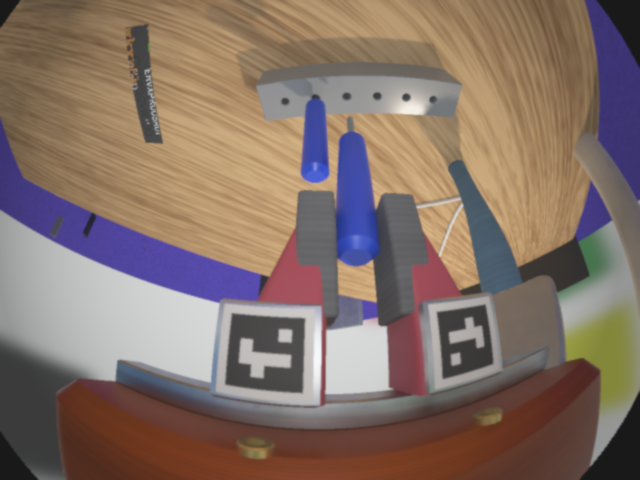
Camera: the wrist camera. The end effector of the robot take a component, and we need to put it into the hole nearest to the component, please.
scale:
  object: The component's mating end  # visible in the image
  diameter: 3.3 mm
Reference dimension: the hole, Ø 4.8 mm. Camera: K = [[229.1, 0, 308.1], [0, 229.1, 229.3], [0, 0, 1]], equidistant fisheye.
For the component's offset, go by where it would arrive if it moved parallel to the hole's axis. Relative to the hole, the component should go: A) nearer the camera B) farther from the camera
A
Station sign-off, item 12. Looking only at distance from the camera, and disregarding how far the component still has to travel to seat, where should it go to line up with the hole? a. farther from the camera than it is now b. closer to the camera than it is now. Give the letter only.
b
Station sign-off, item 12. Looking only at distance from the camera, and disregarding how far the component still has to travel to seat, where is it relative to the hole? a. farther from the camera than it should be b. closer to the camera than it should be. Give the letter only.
a
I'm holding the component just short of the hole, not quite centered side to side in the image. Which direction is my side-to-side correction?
Rightward.
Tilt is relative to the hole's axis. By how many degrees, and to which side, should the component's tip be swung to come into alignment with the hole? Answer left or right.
2 degrees, left
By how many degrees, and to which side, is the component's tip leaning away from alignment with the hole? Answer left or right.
2 degrees, right
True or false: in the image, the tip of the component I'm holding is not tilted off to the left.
True
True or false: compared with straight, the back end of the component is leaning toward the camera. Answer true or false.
true
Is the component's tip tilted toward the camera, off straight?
No.
